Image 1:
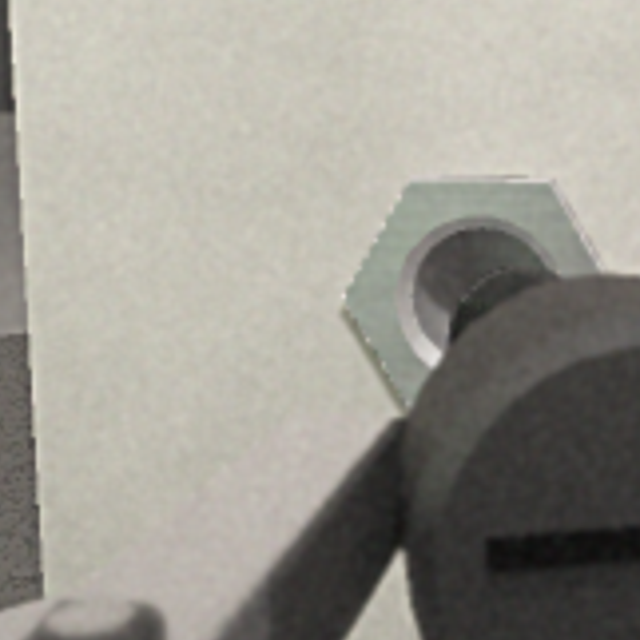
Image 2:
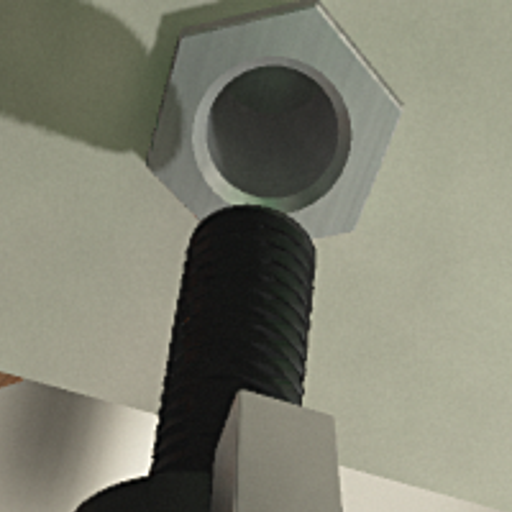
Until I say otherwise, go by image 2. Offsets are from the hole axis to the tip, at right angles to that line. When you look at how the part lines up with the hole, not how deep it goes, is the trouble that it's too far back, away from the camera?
Yes

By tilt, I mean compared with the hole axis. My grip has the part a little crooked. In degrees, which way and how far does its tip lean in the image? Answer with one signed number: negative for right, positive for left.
-4°

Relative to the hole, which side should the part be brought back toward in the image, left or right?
Right

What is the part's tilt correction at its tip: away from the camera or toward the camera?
The tip needs 16° away from the camera.

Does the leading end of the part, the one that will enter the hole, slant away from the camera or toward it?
toward

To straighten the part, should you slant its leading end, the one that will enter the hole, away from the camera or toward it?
away
